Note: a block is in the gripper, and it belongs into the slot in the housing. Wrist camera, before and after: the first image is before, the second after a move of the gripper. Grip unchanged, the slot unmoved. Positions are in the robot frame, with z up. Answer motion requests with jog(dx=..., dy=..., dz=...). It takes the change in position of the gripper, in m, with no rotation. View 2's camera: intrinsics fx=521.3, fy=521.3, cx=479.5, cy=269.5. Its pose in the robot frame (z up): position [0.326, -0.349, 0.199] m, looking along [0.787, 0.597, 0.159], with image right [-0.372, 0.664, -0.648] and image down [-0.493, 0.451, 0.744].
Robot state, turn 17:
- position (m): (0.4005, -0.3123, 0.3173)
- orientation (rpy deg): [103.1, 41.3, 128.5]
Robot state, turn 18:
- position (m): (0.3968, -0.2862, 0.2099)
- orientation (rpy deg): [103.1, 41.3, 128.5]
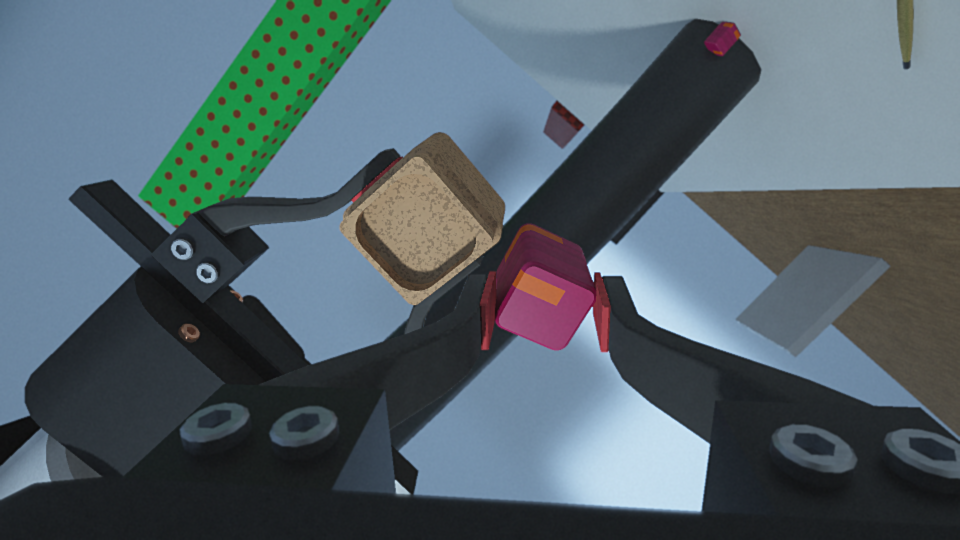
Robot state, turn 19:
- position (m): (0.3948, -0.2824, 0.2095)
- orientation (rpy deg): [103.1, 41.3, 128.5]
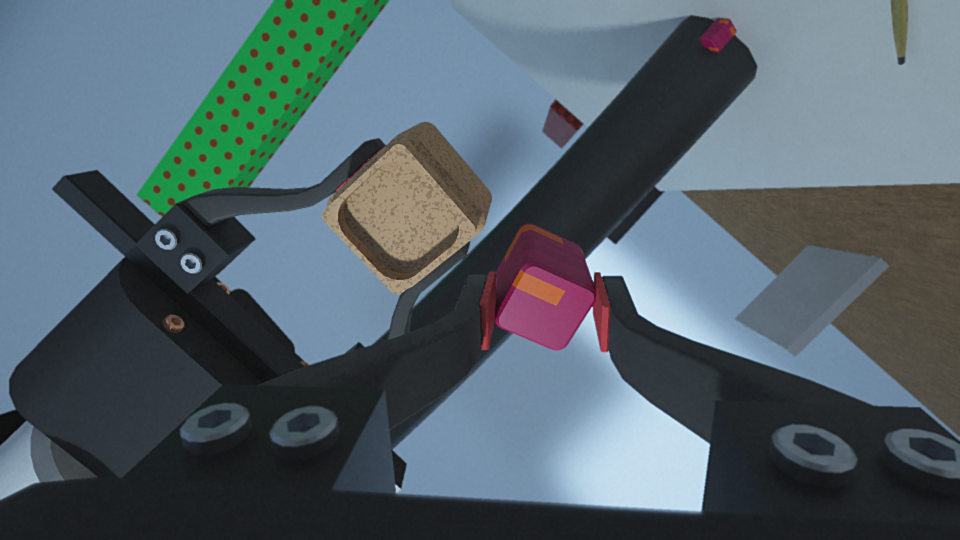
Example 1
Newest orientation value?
[103.1, 41.3, 128.5]

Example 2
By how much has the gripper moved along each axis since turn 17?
(-0.0057, 0.0299, -0.1078)
